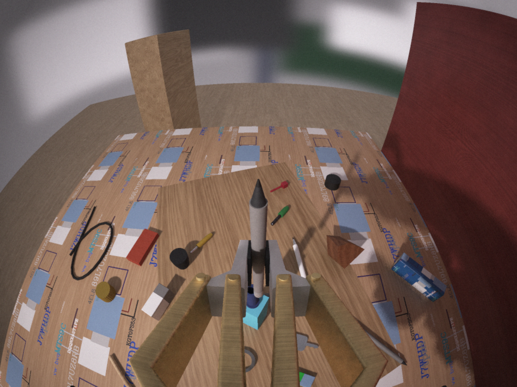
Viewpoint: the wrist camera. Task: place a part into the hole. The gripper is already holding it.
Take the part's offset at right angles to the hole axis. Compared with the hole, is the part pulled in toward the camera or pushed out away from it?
Pulled in
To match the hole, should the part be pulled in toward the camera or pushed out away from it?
Pushed out
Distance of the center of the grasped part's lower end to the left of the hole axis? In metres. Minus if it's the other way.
-0.007
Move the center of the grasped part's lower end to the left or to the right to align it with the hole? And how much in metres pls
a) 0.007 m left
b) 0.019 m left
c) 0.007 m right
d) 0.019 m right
a
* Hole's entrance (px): (251, 289)
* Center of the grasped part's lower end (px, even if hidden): (258, 293)
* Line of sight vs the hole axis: 20°
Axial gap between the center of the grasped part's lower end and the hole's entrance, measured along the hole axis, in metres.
Can't tell exactly from this far: roughly 0.004 to 0.027 m. A closer look would settle it.
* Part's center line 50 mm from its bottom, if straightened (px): (258, 272)
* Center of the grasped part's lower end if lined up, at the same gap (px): (251, 286)
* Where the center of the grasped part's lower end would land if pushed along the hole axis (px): (258, 296)
